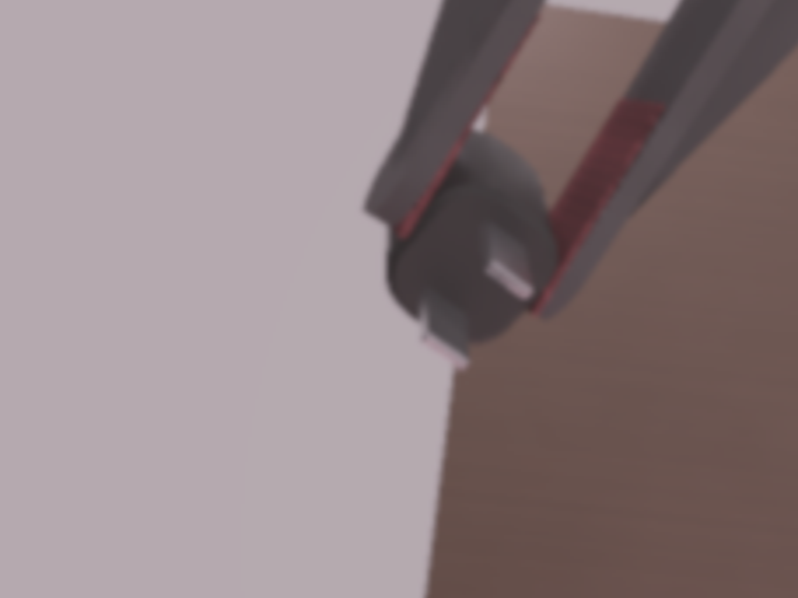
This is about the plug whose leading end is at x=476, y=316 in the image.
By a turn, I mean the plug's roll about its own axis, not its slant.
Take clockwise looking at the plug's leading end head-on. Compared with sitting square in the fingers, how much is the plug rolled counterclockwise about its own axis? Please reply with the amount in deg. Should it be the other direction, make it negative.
-5.2

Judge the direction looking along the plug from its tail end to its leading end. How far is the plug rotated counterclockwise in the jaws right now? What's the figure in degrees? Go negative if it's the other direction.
5.2

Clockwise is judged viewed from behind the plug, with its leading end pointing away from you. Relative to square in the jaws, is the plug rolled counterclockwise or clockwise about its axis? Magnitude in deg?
counterclockwise, 5.2°
